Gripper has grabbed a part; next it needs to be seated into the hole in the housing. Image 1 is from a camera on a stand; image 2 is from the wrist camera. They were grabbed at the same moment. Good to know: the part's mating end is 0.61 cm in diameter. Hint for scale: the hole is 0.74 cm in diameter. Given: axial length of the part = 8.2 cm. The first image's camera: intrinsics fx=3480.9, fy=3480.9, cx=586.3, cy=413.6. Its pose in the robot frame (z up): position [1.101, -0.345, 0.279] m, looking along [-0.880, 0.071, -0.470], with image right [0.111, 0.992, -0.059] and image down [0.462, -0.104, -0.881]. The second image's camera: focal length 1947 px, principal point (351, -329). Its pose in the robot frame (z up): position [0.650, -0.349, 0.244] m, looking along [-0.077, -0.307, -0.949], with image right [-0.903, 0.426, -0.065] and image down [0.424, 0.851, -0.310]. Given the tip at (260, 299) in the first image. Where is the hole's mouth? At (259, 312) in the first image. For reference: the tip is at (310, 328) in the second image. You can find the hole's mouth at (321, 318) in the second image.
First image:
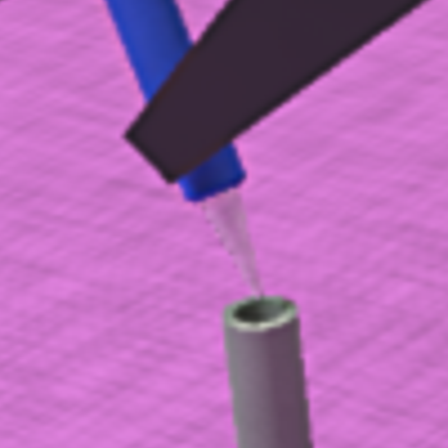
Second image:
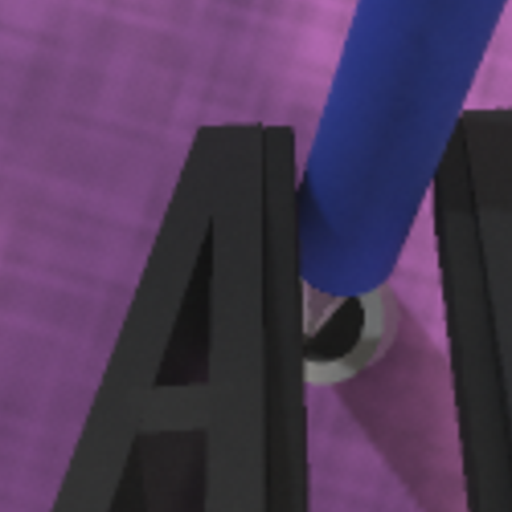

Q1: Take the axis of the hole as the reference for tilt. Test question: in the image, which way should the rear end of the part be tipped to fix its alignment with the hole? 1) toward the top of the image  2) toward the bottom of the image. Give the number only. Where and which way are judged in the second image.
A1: 2
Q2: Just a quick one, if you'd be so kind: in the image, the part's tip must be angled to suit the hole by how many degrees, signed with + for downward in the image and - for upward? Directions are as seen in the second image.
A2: -24°
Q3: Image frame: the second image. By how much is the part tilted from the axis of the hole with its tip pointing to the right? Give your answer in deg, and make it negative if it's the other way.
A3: -13
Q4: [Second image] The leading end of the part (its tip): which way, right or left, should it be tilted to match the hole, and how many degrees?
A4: Right, 13°
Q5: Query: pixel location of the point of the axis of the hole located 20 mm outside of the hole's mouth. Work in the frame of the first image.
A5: (244, 180)
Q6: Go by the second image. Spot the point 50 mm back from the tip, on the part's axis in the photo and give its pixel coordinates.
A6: (425, 15)
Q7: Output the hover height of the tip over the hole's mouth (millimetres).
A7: 2.5 mm
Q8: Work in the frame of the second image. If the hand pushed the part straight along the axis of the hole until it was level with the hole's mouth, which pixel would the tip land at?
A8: (312, 328)
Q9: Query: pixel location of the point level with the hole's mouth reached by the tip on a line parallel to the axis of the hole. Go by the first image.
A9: (262, 315)
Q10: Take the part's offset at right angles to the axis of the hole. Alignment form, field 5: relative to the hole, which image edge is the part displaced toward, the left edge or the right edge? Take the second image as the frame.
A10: Left edge
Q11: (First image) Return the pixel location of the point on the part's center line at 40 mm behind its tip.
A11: (151, 28)
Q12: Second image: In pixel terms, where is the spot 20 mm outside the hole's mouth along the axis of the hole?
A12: (301, 320)
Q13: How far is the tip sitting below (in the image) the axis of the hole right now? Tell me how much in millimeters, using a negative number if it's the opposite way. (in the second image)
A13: 0.8
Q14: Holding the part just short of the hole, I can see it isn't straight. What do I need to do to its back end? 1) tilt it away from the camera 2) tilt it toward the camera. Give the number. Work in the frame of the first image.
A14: 2
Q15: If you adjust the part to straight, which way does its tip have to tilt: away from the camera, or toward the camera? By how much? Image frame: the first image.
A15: Away from the camera, 24 degrees
